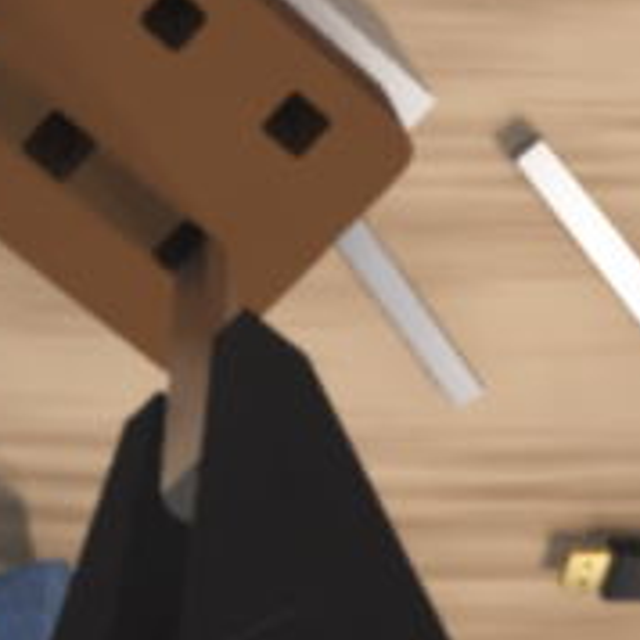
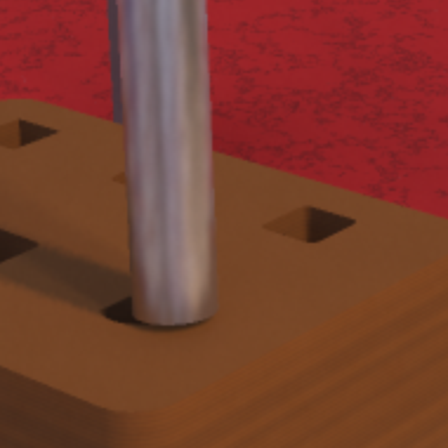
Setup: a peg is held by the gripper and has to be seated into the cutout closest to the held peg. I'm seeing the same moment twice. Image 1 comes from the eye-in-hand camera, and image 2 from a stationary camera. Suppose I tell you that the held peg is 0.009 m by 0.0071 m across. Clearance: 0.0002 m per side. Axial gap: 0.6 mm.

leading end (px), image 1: x=202, y=265
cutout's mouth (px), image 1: x=180, y=246
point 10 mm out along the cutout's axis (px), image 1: x=179, y=271
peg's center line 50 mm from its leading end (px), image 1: x=203, y=382
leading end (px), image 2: x=175, y=310
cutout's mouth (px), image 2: x=143, y=304
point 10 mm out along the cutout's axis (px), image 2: x=138, y=216
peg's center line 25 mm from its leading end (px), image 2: x=164, y=75
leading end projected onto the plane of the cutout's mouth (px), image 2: x=175, y=315
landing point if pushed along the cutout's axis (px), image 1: x=202, y=264
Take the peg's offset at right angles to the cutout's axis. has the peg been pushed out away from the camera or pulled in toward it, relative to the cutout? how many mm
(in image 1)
pushed out away from the camera, 3 mm
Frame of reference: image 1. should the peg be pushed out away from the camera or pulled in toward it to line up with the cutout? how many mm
pulled in toward the camera, 3 mm
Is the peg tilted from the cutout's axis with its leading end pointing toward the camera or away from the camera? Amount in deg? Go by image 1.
away, 6.3°
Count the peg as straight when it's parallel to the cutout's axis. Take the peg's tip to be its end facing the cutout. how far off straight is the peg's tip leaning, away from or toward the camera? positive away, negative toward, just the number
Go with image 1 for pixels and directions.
+6.3°
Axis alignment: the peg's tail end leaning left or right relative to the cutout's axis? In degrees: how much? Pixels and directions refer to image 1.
left, 0.2°
